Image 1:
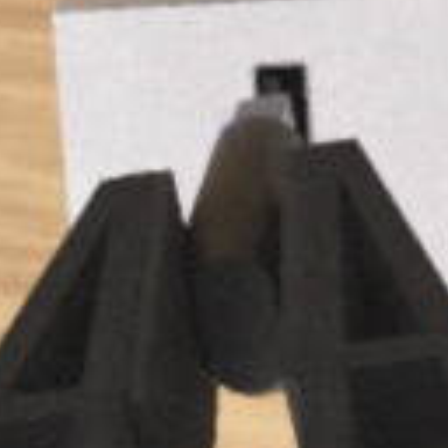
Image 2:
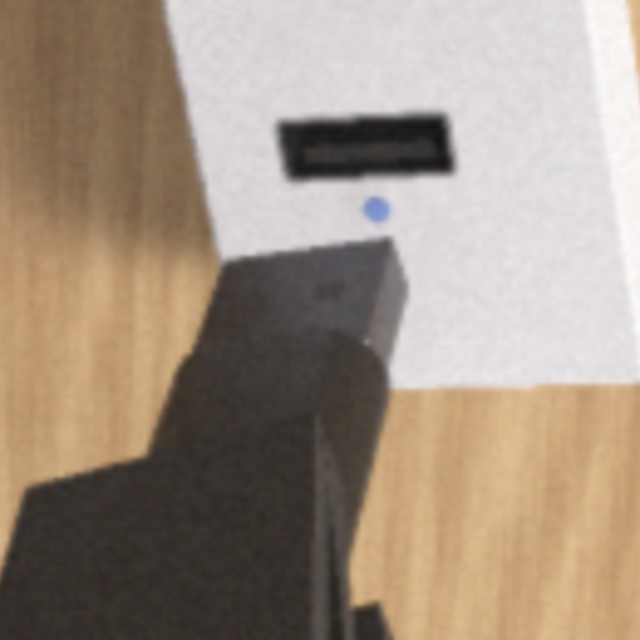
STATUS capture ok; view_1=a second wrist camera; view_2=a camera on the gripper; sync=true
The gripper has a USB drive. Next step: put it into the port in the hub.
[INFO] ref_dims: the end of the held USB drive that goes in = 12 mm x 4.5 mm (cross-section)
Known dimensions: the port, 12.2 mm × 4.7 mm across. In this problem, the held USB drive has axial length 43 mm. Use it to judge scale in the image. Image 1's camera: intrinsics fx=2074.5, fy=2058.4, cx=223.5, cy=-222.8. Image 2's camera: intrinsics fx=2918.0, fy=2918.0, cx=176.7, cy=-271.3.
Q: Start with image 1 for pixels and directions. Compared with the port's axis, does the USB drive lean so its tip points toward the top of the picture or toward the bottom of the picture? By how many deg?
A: 0°

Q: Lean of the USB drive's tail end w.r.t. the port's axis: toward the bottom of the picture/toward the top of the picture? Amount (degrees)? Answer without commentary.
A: 0°

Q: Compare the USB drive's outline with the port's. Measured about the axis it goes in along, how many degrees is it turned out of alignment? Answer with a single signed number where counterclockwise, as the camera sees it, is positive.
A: +6 degrees

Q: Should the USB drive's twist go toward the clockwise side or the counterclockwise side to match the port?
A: clockwise

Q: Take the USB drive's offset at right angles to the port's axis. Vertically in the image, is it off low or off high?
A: High

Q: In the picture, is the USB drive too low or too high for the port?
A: It's too high in the picture.
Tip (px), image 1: (275, 163)
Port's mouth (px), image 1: (284, 129)
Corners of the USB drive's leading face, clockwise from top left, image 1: (236, 100), (288, 91), (313, 225), (262, 233)
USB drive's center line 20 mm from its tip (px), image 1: (261, 227)
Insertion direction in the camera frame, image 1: [0.08, -0.06, 0.99]
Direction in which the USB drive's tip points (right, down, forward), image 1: [0.08, -0.06, 0.99]
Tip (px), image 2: (316, 273)
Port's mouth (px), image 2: (365, 147)
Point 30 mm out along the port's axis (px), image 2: (288, 403)
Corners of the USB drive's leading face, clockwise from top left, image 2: (222, 257), (393, 233), (411, 290), (241, 312)
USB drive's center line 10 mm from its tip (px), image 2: (288, 363)
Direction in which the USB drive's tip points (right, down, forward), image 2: [0.22, -0.41, 0.89]
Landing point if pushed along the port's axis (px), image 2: (355, 147)
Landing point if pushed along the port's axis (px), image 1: (284, 121)
